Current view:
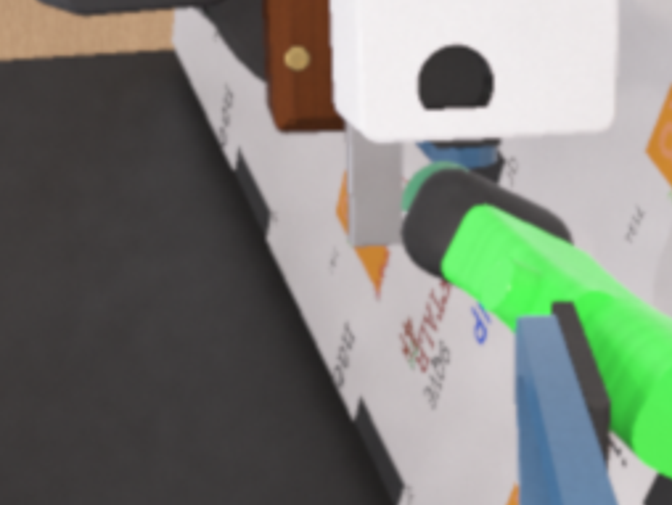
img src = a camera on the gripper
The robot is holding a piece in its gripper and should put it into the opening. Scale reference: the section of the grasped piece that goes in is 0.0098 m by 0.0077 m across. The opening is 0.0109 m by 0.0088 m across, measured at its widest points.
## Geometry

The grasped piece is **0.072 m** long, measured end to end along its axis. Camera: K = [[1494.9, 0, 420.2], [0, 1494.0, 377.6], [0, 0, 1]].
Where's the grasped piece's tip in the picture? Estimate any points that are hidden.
(440,201)
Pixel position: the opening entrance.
(455,84)
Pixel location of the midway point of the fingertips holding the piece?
(661,353)
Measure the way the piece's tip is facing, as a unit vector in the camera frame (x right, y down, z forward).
[-0.27, -0.34, 0.90]
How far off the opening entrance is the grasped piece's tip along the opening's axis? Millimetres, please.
Hard to tell from nearly end-on: probably 23 to 45 mm. A look from the side would settle it.
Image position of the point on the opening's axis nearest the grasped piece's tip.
(501,105)
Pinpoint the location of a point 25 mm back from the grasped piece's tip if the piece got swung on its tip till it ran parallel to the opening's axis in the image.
(483,239)
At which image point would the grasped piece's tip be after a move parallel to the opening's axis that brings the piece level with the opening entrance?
(403,168)
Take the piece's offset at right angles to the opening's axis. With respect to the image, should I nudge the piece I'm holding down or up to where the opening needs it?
up
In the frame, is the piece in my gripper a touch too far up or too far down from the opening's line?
down
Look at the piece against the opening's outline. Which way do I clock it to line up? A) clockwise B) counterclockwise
B
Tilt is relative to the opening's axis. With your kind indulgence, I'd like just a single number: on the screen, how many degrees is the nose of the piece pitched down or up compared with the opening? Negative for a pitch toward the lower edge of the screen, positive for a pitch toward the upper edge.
+5°
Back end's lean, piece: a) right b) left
a
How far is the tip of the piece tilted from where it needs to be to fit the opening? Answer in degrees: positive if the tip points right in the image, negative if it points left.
-6°
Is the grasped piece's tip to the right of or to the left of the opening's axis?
left
